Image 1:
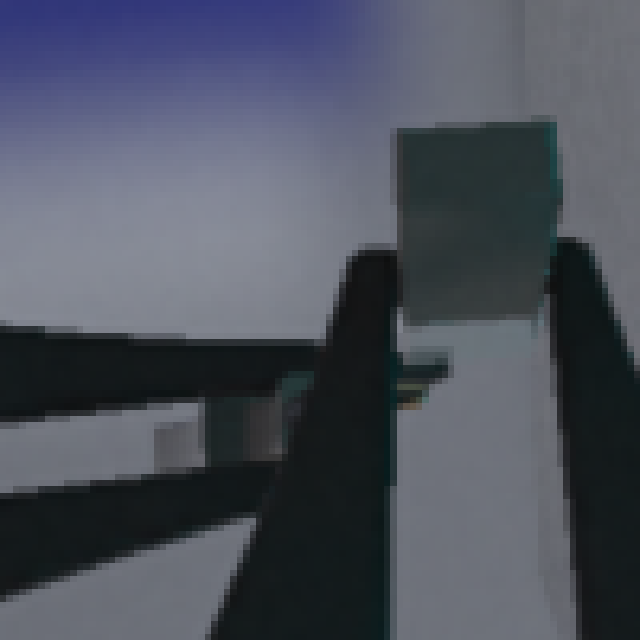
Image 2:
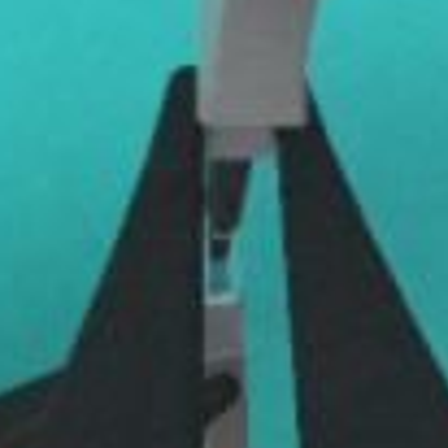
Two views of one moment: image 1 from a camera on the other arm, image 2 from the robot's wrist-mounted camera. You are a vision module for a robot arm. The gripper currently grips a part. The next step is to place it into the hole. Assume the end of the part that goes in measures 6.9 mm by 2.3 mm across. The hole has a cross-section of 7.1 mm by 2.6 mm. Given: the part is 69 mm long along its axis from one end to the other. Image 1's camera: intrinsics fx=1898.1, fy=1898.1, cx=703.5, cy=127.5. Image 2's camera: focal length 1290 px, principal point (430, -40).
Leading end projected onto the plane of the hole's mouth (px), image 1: (413, 328)
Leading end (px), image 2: (217, 236)
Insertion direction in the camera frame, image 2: [-0.06, 0.82, 0.56]
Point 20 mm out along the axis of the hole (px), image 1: (462, 387)
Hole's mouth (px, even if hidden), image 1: (466, 326)
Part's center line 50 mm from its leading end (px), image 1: (275, 442)
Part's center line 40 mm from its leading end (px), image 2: (248, 53)
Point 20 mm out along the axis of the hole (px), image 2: (212, 156)
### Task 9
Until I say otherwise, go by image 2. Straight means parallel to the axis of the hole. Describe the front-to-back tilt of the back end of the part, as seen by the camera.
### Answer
Leaning toward the camera
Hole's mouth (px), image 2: (218, 269)
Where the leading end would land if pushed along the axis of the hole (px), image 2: (220, 294)
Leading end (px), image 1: (414, 362)
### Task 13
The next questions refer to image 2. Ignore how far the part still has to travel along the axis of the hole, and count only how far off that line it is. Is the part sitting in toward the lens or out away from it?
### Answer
in
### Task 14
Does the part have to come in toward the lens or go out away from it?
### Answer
out
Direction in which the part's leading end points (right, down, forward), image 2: [-0.20, 0.62, 0.76]
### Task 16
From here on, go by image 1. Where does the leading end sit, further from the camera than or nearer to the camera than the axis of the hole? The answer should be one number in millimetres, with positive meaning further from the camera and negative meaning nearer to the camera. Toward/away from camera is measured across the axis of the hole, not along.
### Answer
-0.3
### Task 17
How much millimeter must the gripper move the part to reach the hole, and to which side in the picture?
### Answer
4.2 mm to the right
